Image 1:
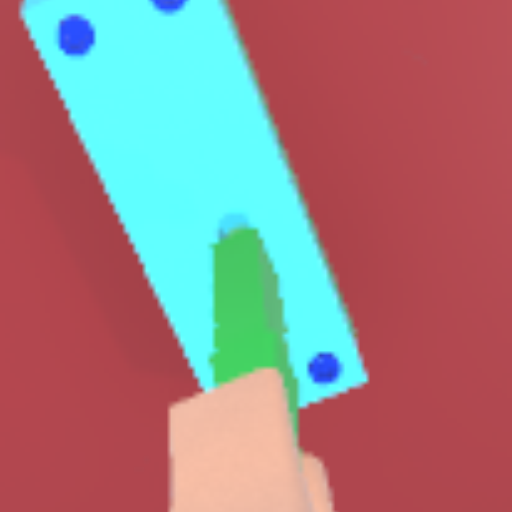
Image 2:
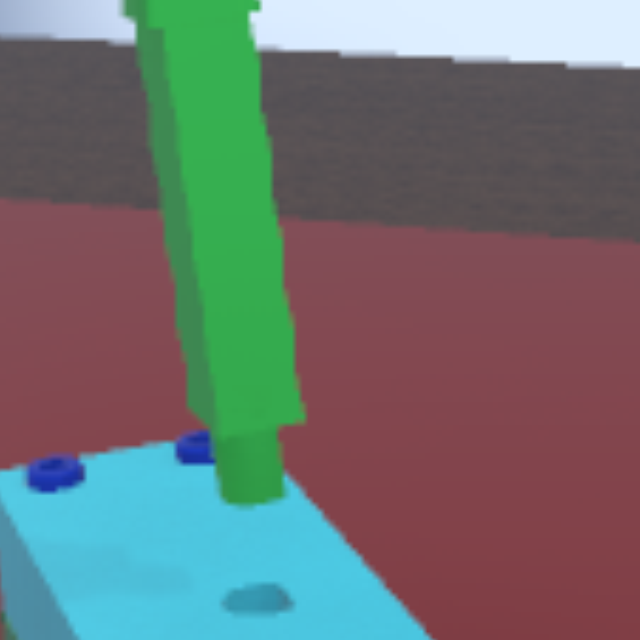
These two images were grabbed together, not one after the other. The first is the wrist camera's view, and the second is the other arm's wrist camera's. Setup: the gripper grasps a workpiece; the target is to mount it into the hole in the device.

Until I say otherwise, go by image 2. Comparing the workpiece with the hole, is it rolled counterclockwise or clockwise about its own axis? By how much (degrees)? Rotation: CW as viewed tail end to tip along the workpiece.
Can't tell exactly from this view: somewhere between 11° clockwise and 21° counterclockwise. I'd look again from closer, or from another side.

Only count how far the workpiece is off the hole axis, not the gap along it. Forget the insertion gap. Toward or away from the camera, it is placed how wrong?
Too far away from the camera

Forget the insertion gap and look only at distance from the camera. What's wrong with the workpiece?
Too far from the camera.
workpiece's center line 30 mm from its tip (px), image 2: [206, 126]
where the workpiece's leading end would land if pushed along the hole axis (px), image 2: [266, 590]
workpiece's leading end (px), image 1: [243, 245]
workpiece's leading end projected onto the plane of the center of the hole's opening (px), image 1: [239, 221]
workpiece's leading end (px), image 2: [257, 493]

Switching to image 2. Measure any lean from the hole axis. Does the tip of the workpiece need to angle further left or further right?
Further left

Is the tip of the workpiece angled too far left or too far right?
Too far right

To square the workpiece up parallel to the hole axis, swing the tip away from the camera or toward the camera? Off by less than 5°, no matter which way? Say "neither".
neither
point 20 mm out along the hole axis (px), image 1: [249, 290]
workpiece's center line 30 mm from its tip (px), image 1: [252, 339]
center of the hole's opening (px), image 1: [238, 231]
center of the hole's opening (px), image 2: [262, 598]
